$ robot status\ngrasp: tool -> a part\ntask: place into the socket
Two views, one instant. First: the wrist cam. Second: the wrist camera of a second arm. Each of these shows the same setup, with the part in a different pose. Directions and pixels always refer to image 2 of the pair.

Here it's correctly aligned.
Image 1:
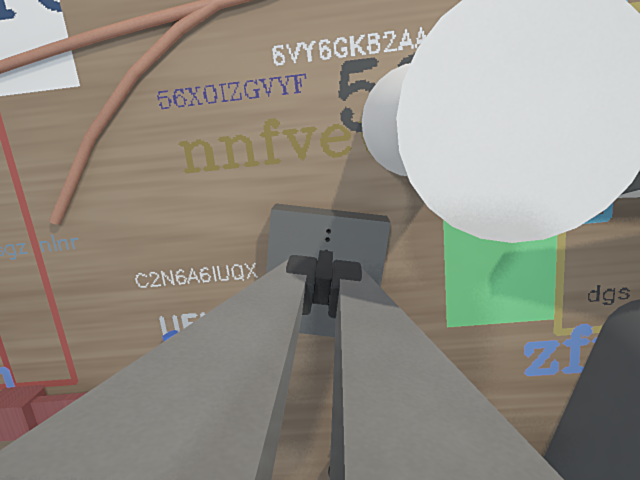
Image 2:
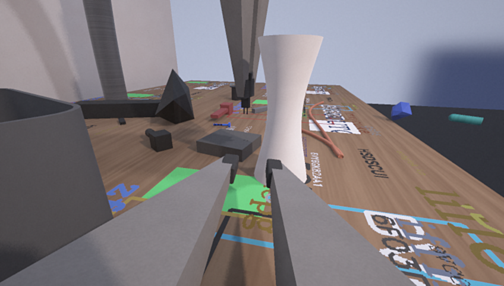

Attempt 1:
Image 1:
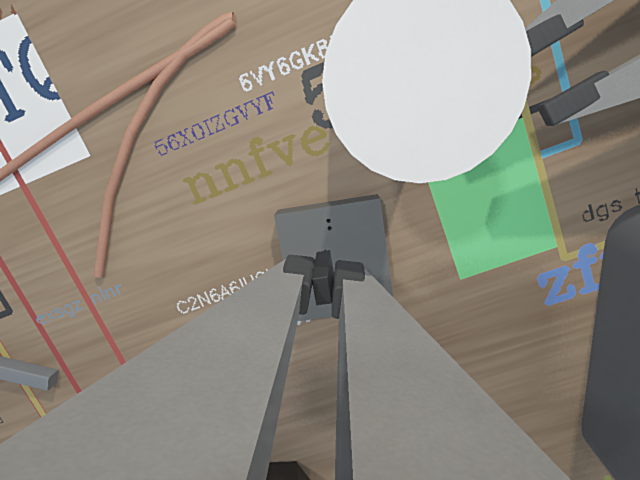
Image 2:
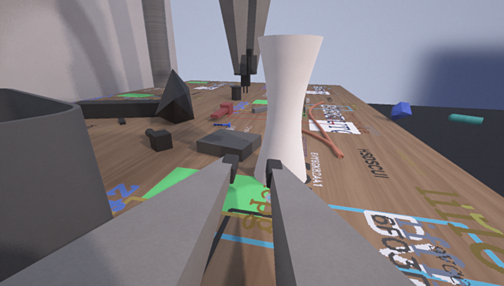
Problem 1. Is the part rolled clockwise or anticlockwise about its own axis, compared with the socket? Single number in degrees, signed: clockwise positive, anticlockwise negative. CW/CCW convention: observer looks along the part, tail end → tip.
0
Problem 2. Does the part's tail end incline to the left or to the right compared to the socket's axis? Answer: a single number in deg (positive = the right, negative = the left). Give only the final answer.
0
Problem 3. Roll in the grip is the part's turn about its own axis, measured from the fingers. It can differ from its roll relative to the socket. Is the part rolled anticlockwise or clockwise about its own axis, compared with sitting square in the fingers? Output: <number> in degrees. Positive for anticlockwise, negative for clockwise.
+15

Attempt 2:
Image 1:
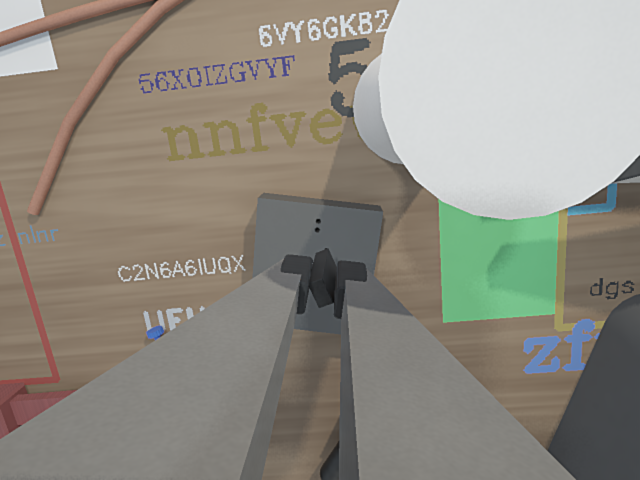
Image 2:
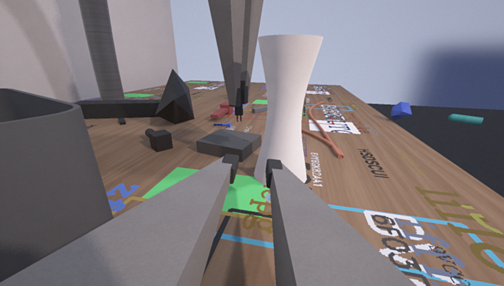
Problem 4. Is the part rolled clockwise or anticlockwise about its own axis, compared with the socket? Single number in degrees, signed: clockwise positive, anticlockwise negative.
-29
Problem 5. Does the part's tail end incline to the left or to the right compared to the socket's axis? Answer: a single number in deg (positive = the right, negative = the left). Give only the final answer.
-2
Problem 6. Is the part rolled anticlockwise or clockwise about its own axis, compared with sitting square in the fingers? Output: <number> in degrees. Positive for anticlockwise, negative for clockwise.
+29

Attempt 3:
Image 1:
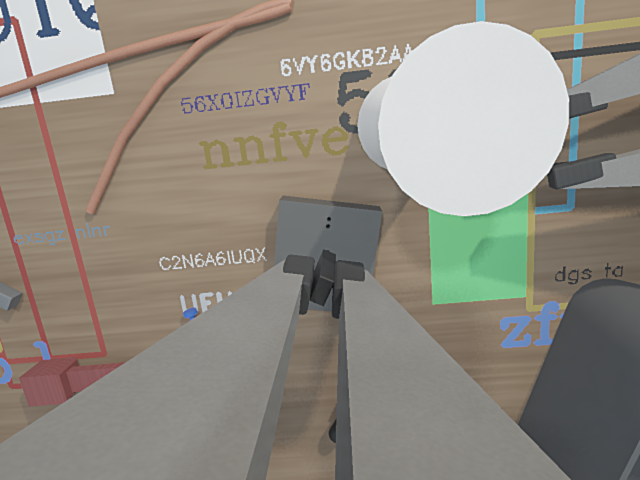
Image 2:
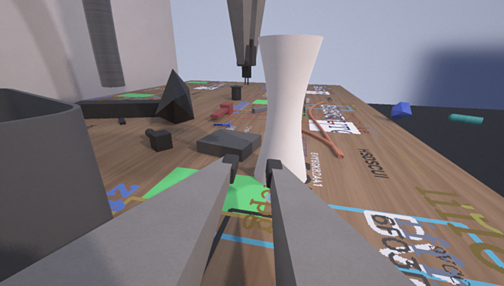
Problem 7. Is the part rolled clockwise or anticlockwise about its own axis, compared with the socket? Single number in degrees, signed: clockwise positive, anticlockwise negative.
+16
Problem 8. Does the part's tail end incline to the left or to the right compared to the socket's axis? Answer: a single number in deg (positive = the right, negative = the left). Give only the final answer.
0
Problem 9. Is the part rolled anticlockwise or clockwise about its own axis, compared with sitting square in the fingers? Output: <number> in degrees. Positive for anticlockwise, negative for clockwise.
-16
